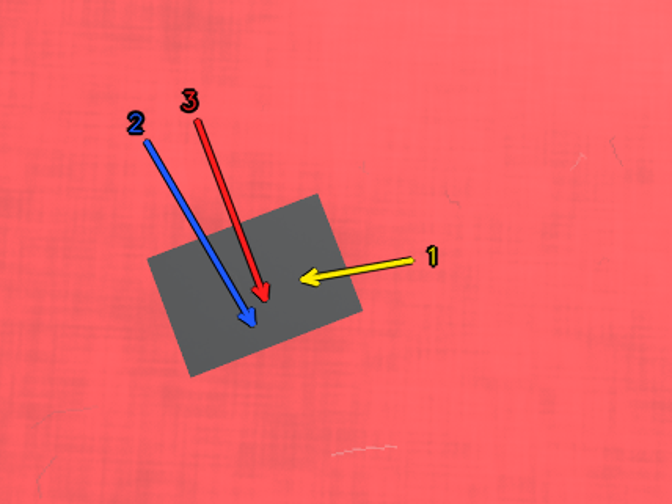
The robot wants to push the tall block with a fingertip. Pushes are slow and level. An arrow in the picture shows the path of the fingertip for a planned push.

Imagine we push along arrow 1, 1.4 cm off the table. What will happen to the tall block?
It slides along with almost no turn.

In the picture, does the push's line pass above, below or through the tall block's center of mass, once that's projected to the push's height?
Through it

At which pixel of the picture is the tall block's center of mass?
(266, 285)

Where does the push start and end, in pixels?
From (411, 260) to (303, 279)
